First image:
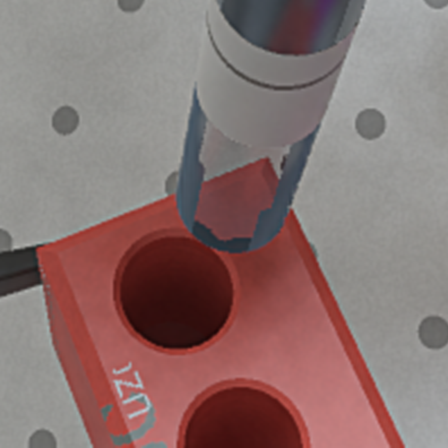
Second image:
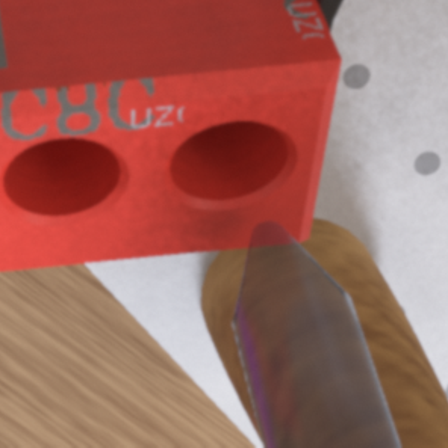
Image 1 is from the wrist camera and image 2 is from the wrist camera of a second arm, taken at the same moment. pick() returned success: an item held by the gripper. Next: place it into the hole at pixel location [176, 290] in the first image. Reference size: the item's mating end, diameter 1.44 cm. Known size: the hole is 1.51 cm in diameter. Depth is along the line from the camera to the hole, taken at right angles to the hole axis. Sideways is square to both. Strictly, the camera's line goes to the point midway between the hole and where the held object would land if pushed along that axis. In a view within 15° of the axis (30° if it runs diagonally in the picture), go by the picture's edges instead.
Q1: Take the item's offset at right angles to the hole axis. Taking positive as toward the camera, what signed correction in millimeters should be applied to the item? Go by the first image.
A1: +8 mm

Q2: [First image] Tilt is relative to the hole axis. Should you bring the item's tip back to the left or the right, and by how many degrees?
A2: The right, 2°

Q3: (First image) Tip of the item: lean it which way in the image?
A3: Right

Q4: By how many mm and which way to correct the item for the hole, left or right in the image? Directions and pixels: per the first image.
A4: 5 mm left

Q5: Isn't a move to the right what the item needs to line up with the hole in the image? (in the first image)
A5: No

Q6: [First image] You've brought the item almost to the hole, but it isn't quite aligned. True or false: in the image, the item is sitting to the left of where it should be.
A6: False
